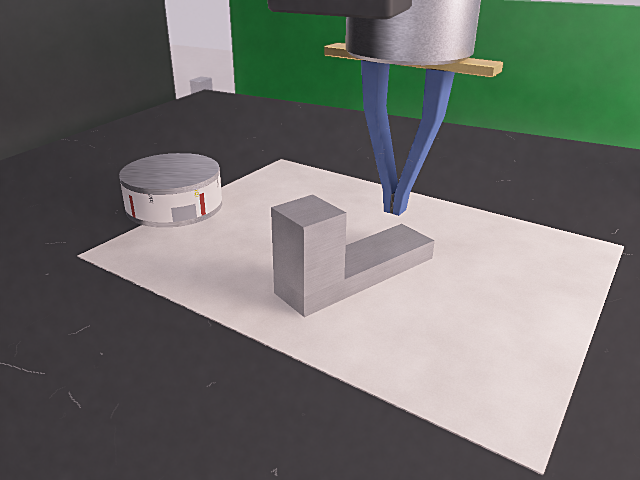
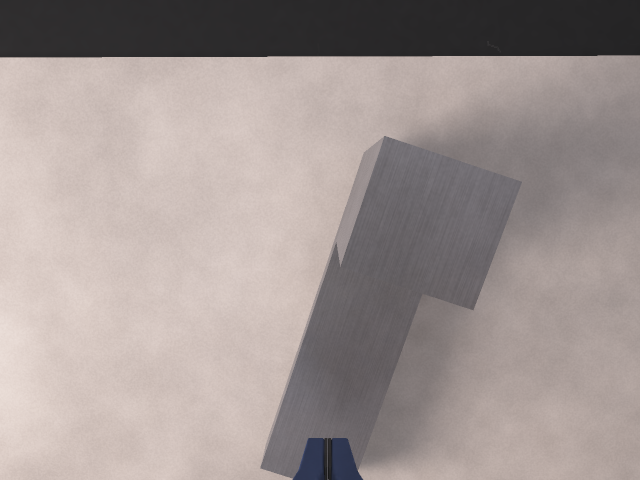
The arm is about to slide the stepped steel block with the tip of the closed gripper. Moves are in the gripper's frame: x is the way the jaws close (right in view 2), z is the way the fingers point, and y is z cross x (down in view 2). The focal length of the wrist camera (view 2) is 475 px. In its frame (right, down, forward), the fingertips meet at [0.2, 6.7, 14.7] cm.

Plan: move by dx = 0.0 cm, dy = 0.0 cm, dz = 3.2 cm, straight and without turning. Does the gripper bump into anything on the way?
Yes.
